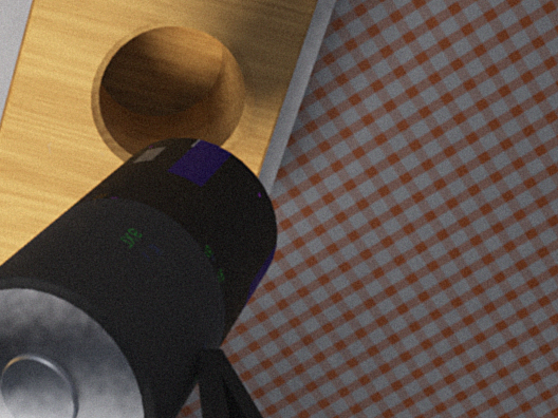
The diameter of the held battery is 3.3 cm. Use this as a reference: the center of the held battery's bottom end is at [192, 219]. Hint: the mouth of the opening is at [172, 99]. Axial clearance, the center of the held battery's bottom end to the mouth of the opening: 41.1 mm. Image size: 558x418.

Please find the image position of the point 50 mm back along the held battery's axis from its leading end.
[77, 351]
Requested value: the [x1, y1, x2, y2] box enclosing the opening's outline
[99, 28, 246, 168]
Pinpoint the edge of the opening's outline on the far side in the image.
[192, 165]
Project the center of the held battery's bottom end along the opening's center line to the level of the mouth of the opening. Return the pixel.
[170, 142]
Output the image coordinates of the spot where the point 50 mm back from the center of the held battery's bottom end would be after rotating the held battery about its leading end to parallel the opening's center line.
[236, 375]
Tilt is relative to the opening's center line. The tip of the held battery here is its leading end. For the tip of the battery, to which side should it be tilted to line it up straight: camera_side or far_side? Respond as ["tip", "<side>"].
["tip", "camera_side"]
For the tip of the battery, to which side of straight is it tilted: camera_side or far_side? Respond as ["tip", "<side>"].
["tip", "far_side"]
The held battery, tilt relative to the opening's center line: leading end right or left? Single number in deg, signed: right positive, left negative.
25
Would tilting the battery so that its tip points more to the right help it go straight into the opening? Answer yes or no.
no
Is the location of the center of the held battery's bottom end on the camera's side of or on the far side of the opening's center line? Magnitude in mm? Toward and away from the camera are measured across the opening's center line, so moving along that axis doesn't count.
far side, 10 mm
